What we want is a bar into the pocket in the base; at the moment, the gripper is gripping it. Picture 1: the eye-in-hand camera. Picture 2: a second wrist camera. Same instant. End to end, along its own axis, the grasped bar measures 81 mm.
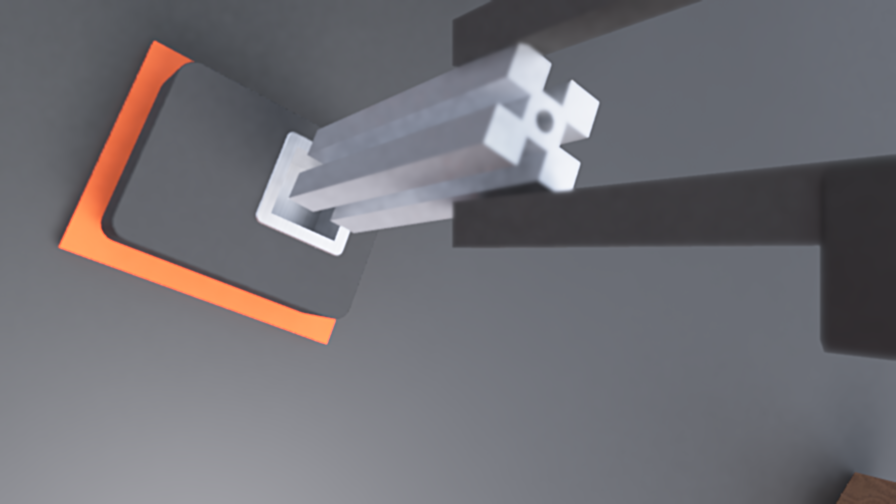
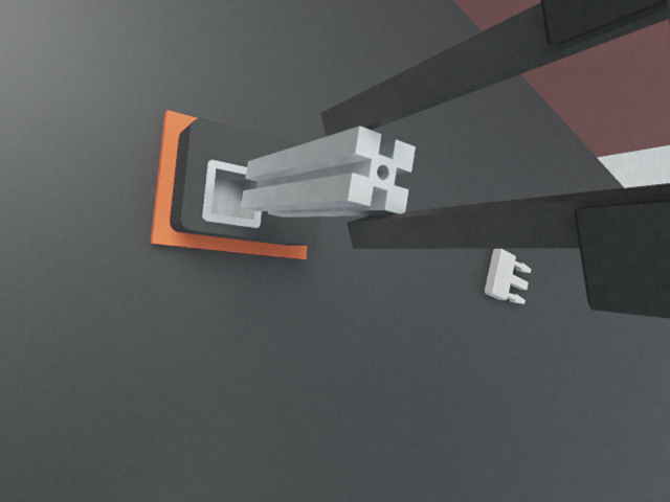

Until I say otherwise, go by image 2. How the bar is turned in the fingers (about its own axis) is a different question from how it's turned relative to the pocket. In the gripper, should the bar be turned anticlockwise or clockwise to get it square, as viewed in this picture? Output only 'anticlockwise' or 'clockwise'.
anticlockwise

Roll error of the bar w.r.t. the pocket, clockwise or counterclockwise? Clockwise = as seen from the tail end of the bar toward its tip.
clockwise

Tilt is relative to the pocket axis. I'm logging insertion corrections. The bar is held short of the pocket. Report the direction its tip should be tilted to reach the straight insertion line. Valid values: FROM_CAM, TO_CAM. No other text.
TO_CAM

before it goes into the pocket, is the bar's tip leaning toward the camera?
no

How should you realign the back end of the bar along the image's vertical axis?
Tilt it up

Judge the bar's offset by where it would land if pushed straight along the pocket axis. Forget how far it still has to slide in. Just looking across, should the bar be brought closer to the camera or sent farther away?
closer

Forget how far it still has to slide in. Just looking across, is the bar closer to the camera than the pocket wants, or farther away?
farther away

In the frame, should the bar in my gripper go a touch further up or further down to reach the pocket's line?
up

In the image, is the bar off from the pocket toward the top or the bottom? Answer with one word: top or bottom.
bottom

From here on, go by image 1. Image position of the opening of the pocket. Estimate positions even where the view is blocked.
(316, 194)

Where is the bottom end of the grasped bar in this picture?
(335, 182)

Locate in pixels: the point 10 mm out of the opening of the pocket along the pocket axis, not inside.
(330, 192)

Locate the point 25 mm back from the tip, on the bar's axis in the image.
(382, 168)

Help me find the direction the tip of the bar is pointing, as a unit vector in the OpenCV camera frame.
[-0.57, 0.05, 0.82]

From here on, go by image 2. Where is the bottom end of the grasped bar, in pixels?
(266, 190)

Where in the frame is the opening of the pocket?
(235, 194)

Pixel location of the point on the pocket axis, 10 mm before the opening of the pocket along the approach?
(243, 192)

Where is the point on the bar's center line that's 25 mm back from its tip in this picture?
(292, 186)

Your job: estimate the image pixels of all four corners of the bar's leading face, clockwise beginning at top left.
(248, 161), (290, 172), (283, 217), (240, 208)

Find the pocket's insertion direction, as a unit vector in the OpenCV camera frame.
[-0.55, 0.00, 0.84]

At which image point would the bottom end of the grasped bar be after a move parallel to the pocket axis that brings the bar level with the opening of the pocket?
(245, 195)

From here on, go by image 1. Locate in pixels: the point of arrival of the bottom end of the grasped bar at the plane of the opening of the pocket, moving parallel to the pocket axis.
(301, 188)

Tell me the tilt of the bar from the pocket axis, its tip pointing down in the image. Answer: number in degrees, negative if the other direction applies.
2.2

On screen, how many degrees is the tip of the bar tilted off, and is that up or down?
2.2°, down

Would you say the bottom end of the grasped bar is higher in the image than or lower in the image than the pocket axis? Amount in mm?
2.4 mm higher

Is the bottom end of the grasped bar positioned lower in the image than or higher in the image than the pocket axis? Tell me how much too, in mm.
2.4 mm higher
